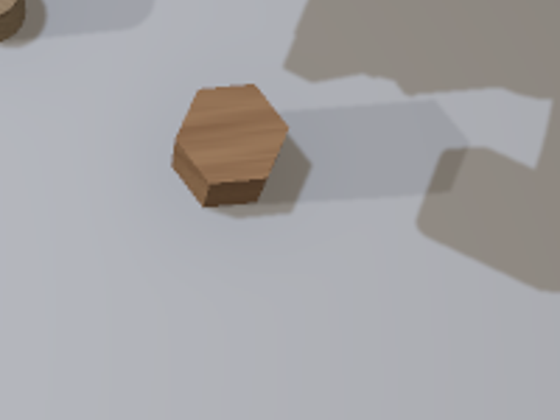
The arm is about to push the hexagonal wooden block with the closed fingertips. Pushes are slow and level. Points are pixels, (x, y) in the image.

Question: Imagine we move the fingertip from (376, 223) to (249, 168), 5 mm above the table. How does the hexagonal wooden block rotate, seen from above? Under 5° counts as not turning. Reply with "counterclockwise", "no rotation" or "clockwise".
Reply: no rotation
